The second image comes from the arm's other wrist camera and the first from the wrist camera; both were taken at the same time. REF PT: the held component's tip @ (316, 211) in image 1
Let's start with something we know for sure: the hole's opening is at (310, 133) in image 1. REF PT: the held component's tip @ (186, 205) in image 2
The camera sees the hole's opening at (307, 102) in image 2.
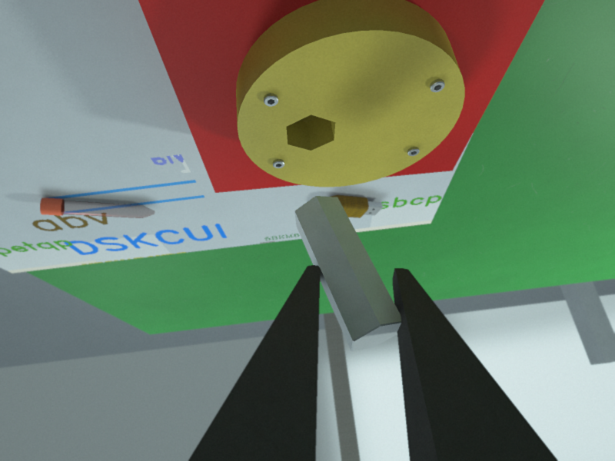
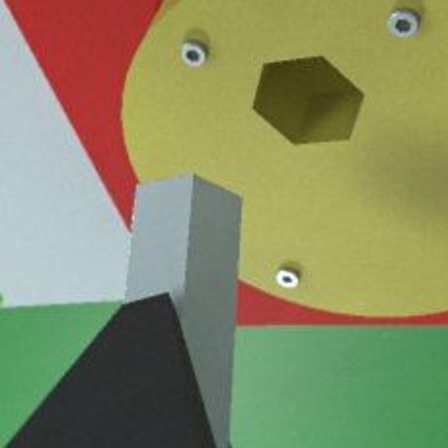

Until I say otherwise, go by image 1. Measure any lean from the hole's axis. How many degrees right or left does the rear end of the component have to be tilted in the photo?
15.2° left.
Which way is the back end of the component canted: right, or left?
It's canted right.
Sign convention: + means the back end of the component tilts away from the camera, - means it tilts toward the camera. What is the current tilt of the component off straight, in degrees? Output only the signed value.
-7.2
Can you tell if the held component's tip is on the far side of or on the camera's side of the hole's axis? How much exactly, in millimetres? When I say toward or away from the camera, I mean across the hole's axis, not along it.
14 mm to the far side
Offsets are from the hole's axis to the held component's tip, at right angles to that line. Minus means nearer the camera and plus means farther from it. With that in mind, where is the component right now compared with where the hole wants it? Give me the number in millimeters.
+14 mm
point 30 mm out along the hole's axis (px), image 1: (320, 207)
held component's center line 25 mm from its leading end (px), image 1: (343, 268)
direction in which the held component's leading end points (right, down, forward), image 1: [-0.35, -0.77, 0.54]
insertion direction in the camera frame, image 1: [-0.10, -0.89, 0.44]
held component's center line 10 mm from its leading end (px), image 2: (181, 261)
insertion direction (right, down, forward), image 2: [0.31, -0.75, 0.58]
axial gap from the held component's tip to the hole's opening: 24 mm
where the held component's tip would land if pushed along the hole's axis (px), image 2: (228, 107)
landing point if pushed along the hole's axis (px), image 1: (309, 157)
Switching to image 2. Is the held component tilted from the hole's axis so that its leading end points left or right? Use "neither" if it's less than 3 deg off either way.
left
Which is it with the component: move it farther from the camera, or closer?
Move it closer to the camera, 7 mm.
